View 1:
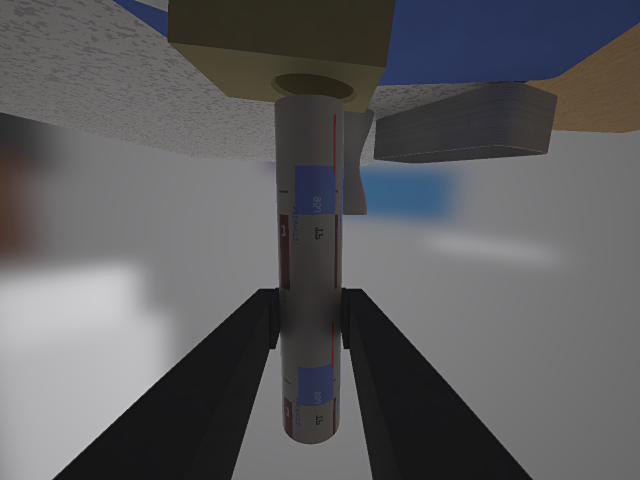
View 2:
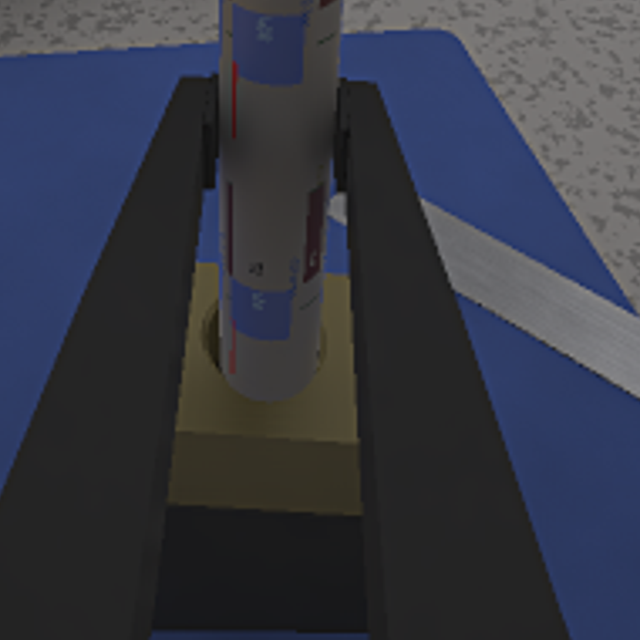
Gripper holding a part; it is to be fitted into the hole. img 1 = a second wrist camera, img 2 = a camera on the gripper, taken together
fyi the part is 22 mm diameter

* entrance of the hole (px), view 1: (314, 91)
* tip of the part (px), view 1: (309, 105)
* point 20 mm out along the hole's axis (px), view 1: (307, 149)
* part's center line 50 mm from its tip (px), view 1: (310, 259)
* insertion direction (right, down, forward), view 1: [0.12, -0.98, -0.18]
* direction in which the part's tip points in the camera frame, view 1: [0.00, -0.98, -0.17]
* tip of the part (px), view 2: (269, 357)
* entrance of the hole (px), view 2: (264, 335)
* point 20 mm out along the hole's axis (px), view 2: (276, 276)
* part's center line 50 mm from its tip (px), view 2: (274, 189)
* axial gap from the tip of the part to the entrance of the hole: 8.1 mm
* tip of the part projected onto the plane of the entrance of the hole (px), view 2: (264, 380)
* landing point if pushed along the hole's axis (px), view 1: (312, 78)

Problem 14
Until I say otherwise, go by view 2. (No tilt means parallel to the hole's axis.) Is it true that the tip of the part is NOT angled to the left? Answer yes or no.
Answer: yes

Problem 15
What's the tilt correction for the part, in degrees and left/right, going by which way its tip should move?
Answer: 7° left

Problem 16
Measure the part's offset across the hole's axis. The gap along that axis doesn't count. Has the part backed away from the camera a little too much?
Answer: No

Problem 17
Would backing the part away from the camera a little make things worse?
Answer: No

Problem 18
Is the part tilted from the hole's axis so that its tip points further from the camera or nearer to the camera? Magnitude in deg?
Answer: further, 1 degree

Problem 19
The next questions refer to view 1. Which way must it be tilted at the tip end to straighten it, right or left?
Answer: right

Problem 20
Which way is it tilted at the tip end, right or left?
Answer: left
